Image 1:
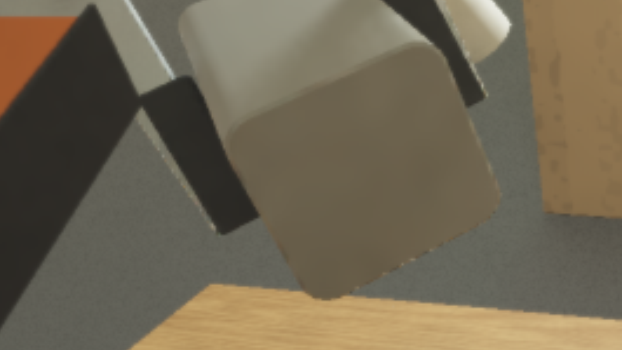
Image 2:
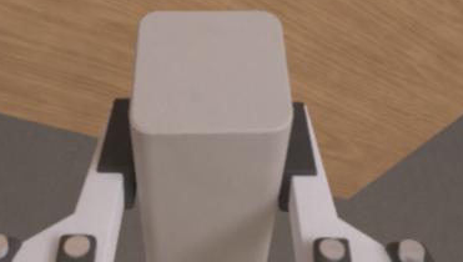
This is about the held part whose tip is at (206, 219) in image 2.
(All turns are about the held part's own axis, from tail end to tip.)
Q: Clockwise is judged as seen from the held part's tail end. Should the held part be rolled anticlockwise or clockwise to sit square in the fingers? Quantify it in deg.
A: 2° clockwise

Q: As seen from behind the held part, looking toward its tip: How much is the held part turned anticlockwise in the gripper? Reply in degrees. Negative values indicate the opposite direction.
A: 2

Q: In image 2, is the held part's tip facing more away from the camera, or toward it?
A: away

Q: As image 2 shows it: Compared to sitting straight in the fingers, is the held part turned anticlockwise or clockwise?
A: anticlockwise

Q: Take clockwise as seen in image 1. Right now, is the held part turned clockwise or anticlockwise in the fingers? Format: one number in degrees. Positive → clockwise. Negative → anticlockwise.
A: 2
